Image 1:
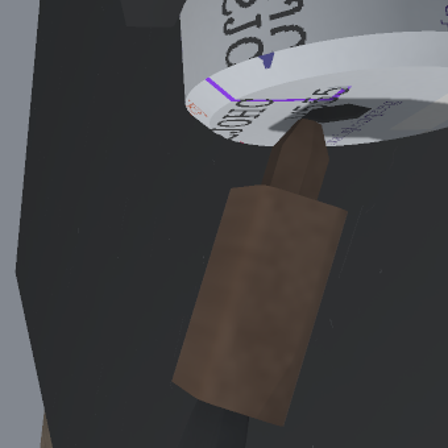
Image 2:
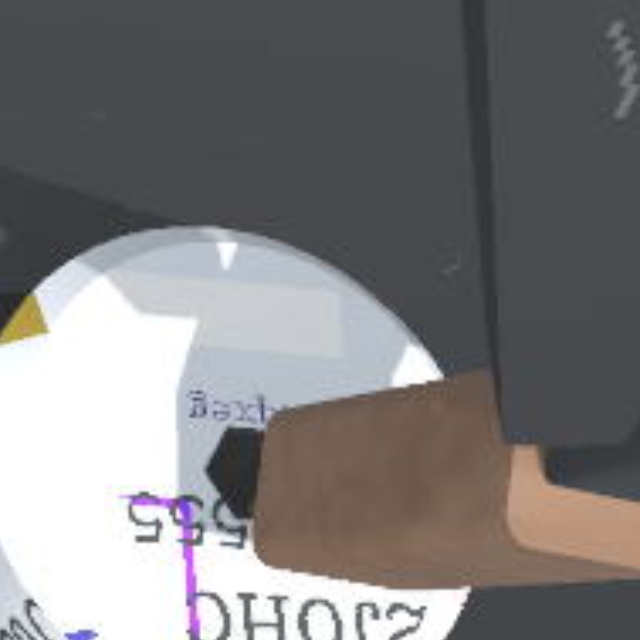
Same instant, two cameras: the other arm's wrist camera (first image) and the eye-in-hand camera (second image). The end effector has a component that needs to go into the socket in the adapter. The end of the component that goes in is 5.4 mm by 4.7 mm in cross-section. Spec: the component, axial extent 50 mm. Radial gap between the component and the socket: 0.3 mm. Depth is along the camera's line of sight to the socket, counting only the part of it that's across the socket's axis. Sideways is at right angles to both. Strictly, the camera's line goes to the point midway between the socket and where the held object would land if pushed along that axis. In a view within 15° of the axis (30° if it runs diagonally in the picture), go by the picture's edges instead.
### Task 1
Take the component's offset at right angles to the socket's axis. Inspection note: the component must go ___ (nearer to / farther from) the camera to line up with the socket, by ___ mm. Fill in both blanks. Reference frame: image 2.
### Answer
Farther from, 1.9 mm
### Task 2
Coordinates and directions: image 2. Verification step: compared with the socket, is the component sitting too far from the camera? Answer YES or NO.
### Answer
NO
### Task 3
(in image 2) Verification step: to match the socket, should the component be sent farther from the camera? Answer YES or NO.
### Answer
YES
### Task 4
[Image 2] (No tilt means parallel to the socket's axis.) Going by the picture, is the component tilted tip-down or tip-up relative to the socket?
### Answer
tip-up
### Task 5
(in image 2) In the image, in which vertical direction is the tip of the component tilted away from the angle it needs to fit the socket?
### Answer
Up
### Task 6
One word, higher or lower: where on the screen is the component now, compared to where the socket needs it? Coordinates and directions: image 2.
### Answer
lower
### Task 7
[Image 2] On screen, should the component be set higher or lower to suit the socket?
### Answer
higher
